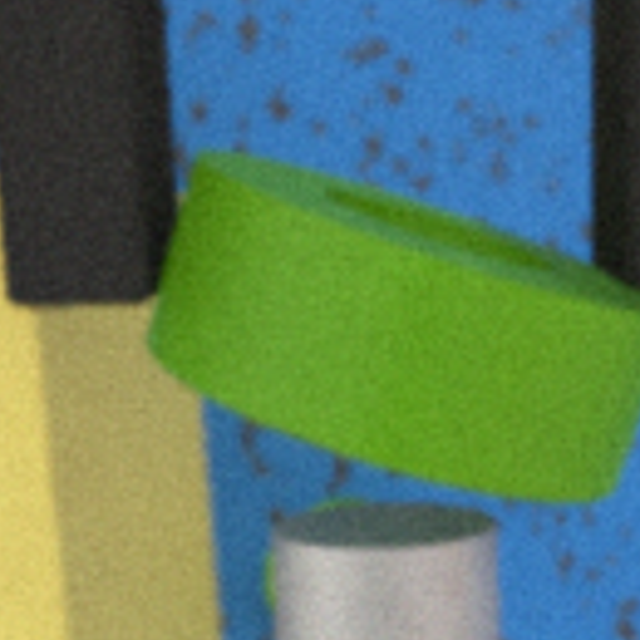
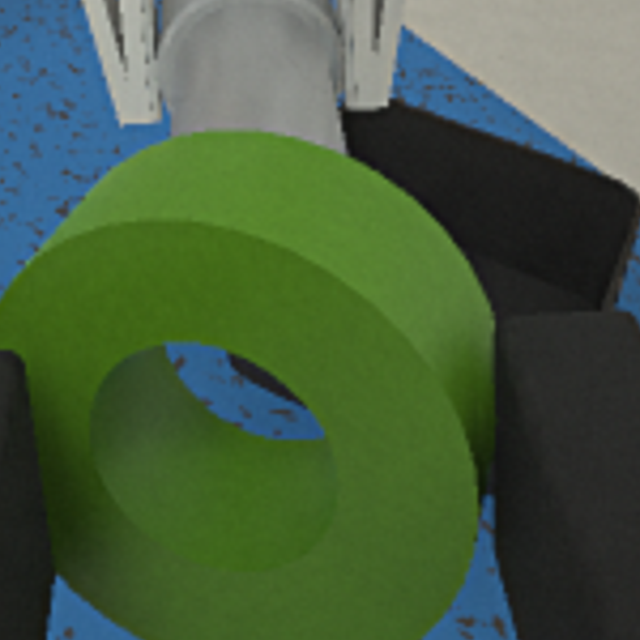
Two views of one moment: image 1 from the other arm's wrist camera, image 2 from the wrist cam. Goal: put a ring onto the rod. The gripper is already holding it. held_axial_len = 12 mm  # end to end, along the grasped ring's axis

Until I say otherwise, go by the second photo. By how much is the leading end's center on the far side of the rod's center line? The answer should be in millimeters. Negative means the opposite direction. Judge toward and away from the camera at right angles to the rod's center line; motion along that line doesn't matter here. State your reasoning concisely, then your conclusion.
The second photo: leading end at (268, 340), rod at (264, 245)
The first photo: leading end at (384, 412), rod at (384, 524)
Let g be the gap along the axis, d the offset away from the second photo's camera, and s the offset to the right in the second photo
s ≈ -0.3 mm
In the second photo it looks 6.0 mm out along the axis: 0.56 g + 0.83 d = 6.0
In the first photo it looks 6.9 mm out along the axis: 0.98 g + 0.21 d = 6.9
Solving: g = 6.4 mm, d = 2.9 mm
So: 2.9
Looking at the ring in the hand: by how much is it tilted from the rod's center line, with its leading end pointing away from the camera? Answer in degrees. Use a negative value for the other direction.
4
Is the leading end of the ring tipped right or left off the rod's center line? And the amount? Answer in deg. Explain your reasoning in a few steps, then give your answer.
Leading end at (268, 340)
10 mm back along its center line: (218, 440)
If it were straight, that would be at (276, 452)
The difference has a component of 56.6 px left
At about 17.31 px/mm, that's 56.6 / 17.31 = 3.3 mm
Its back end leans asin(3.3 / 10) = 19° that way, so its leading end points right
So: Right, 19°
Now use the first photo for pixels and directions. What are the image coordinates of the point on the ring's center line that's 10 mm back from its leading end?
(433, 256)
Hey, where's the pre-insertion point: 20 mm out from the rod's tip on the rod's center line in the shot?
(372, 188)
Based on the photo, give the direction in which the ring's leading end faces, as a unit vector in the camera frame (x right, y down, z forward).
[-0.31, 0.91, 0.27]
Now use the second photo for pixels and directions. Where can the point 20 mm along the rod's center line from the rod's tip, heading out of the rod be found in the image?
(281, 457)
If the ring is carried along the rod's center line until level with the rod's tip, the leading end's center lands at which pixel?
(263, 280)
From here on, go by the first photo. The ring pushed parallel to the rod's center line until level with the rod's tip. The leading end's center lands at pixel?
(387, 514)
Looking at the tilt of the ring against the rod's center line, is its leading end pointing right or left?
Left
